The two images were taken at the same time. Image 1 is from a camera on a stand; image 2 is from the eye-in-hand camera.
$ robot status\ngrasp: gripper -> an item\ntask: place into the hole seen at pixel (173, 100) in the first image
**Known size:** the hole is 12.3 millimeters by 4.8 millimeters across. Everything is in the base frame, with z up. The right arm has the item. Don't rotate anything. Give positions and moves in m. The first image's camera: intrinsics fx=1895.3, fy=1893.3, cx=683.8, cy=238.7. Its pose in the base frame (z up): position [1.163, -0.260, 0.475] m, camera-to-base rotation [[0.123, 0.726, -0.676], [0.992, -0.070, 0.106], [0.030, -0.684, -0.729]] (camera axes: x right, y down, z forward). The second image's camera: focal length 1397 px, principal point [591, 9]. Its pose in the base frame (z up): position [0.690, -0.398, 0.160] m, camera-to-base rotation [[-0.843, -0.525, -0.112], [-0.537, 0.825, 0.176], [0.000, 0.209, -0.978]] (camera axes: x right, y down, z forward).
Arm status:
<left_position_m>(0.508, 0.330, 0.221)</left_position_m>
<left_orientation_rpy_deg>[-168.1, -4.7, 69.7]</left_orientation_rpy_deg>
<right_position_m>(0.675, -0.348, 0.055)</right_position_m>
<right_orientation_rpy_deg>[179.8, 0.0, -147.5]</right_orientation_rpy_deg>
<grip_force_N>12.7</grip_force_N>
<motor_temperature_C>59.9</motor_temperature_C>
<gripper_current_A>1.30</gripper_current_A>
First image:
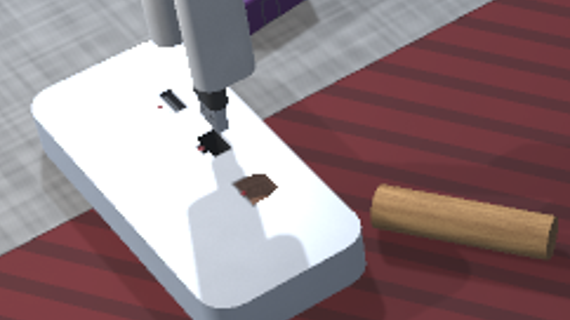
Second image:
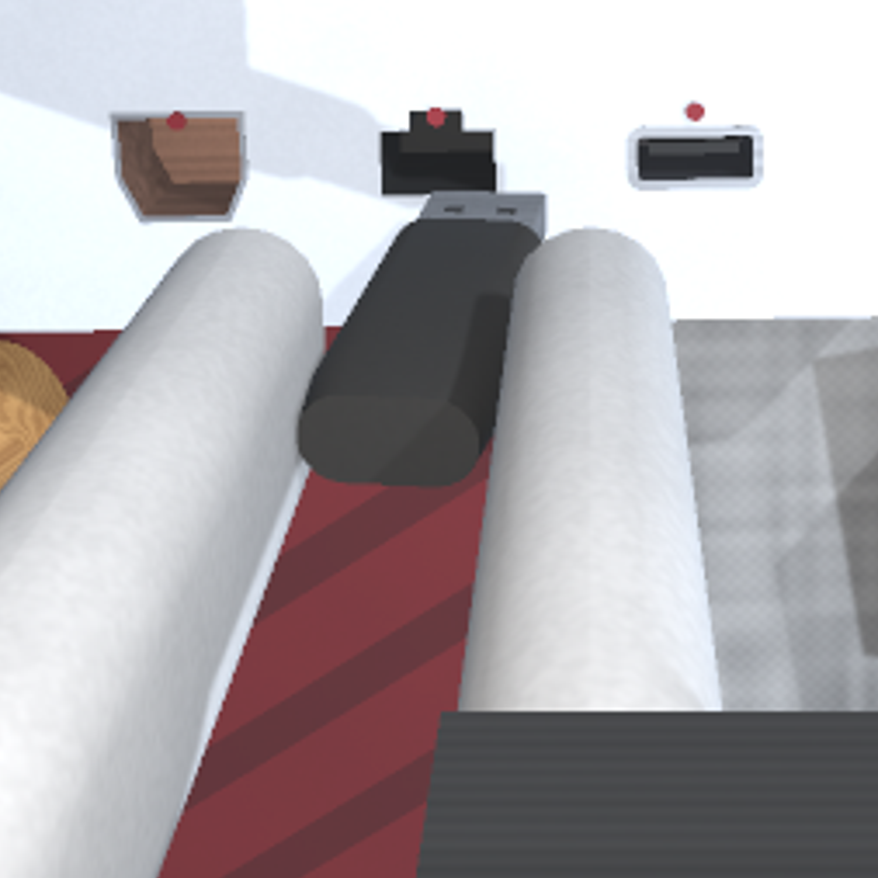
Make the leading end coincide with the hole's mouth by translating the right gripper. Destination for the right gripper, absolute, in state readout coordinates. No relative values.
(0.659, -0.364, 0.051)
